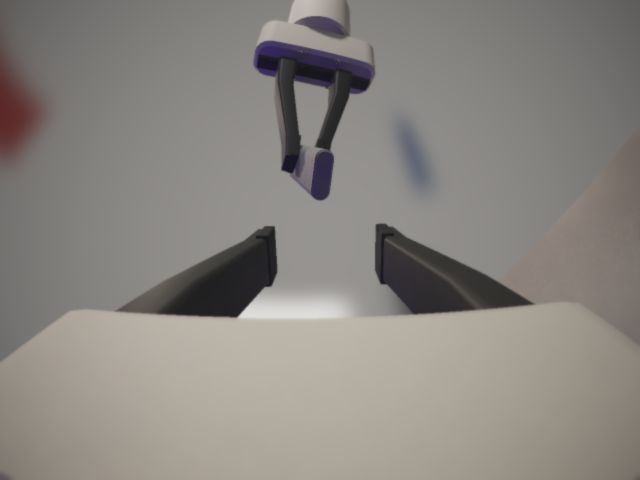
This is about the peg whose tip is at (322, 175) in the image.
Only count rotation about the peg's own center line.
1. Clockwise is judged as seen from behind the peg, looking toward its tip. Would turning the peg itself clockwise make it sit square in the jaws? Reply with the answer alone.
no
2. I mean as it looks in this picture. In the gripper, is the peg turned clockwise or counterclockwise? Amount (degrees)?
5 deg counterclockwise
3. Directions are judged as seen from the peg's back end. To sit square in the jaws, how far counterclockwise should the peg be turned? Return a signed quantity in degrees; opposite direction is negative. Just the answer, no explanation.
5
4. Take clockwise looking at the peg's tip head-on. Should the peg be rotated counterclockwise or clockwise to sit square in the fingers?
clockwise
